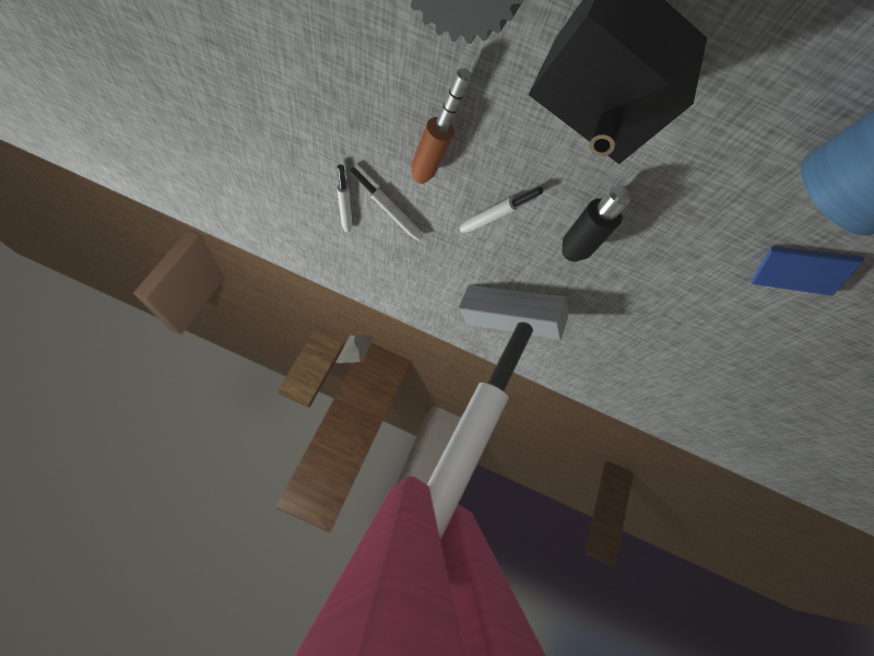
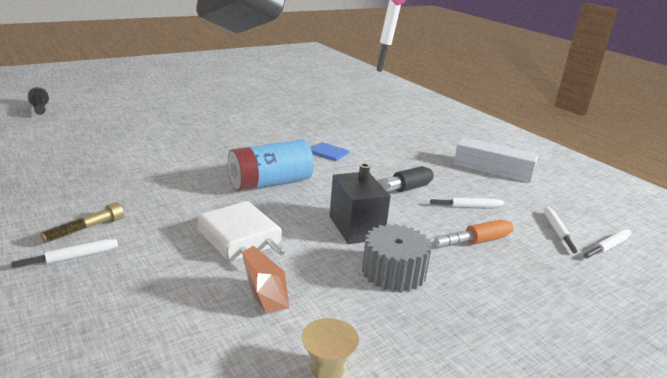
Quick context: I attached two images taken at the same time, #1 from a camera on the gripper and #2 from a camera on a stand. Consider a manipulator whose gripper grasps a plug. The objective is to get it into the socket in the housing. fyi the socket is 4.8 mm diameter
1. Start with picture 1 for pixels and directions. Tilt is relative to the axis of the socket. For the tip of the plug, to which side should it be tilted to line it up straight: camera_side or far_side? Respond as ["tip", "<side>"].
["tip", "far_side"]
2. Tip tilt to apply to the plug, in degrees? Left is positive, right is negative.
+6°
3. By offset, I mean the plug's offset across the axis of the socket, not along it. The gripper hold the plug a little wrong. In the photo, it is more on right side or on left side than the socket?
Left side
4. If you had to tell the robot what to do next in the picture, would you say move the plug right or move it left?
I'd say move it right.
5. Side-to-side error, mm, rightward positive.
-3 mm
